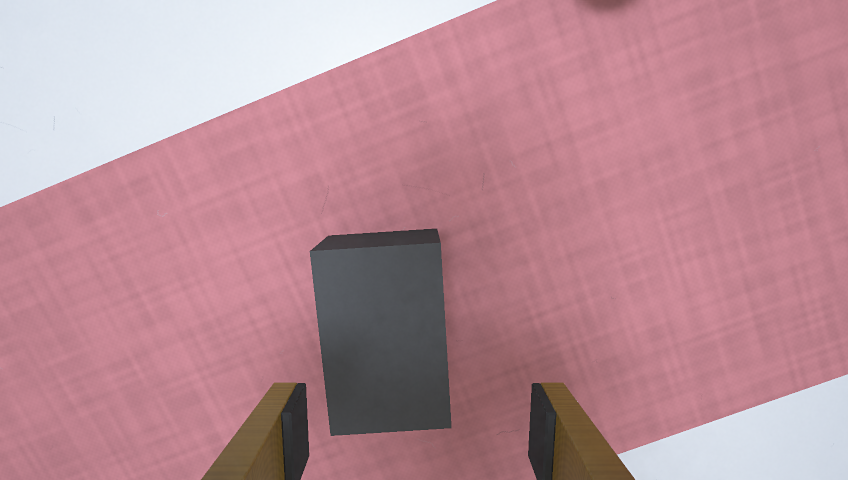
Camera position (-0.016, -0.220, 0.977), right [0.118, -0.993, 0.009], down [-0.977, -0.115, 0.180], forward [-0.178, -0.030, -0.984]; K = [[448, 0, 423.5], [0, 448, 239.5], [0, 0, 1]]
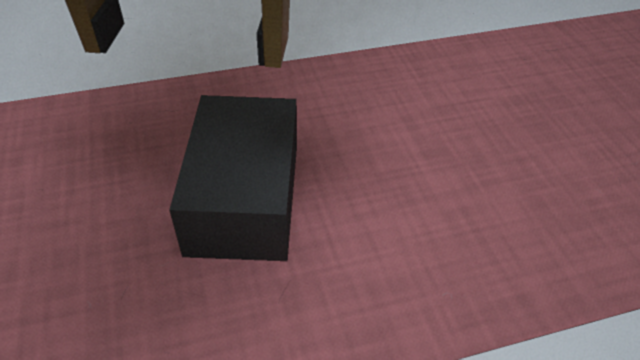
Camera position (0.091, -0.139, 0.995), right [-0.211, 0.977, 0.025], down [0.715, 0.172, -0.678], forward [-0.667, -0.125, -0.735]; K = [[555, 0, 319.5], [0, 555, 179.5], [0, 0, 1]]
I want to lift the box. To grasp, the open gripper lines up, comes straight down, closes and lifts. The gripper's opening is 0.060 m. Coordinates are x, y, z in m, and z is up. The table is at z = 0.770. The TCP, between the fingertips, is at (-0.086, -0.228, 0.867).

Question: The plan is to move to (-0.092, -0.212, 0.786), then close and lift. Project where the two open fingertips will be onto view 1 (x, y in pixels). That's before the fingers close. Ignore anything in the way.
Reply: (316, 325) and (450, 325)

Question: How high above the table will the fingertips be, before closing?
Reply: 0.016 m

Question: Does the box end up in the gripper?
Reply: Yes.
